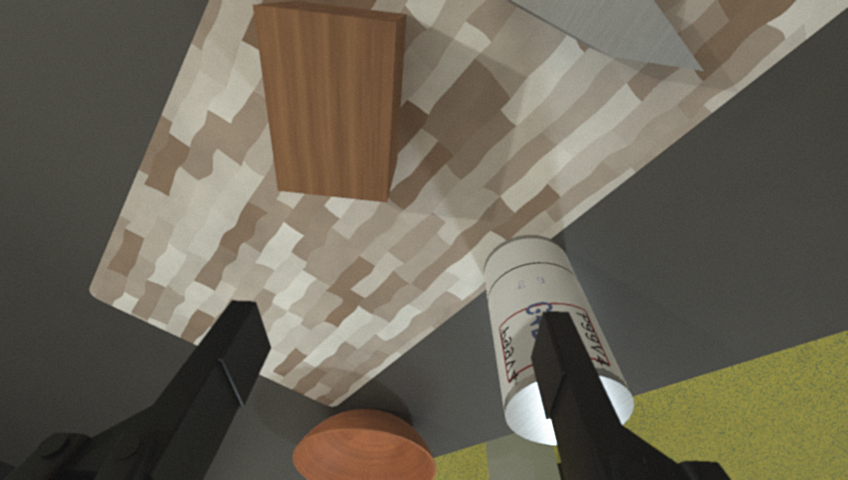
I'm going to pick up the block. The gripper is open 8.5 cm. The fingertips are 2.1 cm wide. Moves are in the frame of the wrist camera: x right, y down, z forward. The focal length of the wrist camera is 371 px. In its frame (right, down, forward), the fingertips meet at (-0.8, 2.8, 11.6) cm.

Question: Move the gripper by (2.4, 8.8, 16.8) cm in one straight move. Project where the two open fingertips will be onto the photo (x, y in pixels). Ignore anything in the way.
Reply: (390, 389) and (501, 393)

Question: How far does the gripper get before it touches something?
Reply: About 7.6 cm

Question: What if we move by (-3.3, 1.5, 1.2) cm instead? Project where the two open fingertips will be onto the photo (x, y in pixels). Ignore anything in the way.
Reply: (185, 361) and (429, 370)

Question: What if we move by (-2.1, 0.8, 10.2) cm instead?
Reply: (303, 298) and (448, 303)

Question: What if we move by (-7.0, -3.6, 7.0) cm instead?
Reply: (185, 221) and (353, 226)
